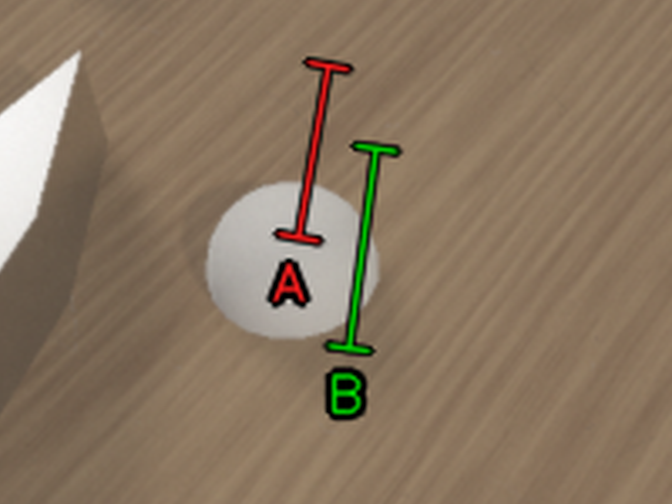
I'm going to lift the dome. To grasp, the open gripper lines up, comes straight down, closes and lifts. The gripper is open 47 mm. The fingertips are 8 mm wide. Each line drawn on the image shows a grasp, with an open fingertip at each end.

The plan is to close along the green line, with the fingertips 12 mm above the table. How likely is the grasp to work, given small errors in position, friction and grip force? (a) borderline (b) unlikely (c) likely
b
